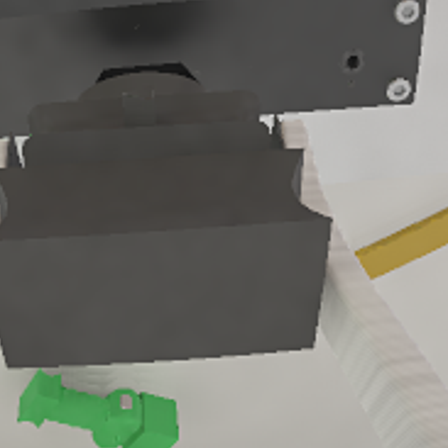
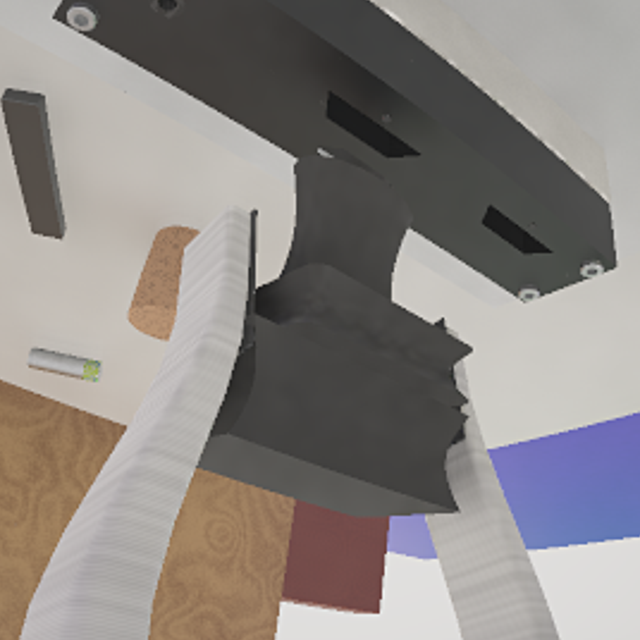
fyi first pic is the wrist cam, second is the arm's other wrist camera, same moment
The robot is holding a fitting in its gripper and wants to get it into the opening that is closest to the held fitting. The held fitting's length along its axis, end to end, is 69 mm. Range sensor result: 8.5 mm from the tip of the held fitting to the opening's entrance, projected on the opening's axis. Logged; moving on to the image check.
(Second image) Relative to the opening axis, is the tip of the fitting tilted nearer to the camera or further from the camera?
nearer
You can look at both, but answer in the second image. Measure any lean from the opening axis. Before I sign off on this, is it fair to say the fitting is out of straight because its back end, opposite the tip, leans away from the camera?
Yes
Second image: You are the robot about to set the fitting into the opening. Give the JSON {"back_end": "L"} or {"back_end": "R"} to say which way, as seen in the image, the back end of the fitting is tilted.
{"back_end": "L"}
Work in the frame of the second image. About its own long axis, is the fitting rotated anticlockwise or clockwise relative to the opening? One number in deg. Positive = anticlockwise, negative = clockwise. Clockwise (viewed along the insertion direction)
-1
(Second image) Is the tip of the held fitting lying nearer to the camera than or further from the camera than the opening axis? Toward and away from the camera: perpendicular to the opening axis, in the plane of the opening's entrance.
further
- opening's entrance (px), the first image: (143, 78)
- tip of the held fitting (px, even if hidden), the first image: (142, 89)
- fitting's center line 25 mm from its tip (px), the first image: (146, 146)
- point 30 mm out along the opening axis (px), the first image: (148, 149)
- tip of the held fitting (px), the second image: (359, 164)
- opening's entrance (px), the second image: (367, 131)
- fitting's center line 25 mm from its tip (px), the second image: (343, 264)
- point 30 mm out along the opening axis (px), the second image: (354, 243)
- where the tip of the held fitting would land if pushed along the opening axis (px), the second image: (363, 136)
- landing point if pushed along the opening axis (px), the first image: (141, 71)
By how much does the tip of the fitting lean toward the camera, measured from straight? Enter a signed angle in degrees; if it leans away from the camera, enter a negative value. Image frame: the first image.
-3°
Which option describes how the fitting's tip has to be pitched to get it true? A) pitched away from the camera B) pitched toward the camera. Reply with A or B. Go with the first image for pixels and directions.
B
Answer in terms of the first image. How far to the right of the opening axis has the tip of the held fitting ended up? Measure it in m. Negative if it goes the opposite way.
-0.0004
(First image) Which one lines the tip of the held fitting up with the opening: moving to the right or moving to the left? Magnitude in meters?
0.0004 m right
